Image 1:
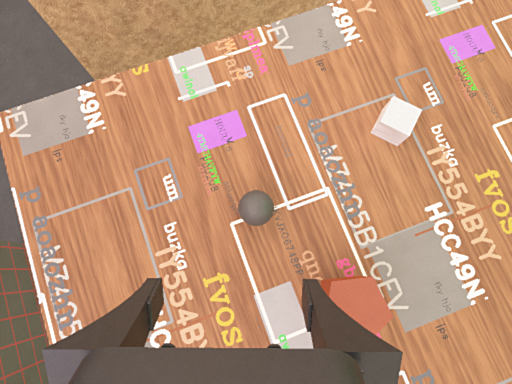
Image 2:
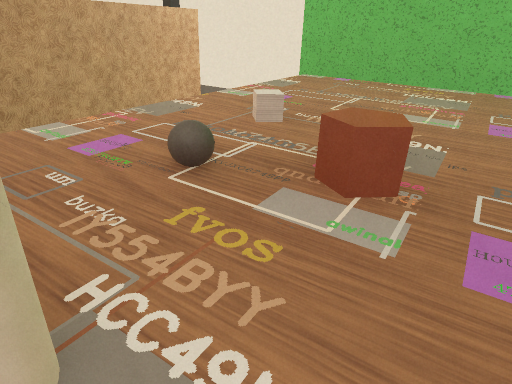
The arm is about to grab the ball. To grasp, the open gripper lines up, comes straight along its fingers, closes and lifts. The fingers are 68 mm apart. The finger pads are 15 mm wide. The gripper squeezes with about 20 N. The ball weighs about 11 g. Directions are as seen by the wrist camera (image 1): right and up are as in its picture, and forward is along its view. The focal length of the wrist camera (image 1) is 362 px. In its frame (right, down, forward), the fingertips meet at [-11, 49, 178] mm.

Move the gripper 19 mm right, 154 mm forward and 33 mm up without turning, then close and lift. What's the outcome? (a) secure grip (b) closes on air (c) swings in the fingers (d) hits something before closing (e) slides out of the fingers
a

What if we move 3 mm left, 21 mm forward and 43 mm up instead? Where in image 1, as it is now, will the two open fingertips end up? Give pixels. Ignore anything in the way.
[167, 202] and [291, 203]

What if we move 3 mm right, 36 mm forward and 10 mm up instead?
[183, 257] and [298, 258]

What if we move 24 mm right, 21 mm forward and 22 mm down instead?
[216, 319] and [340, 320]

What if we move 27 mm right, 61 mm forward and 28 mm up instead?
[227, 223] and [330, 224]
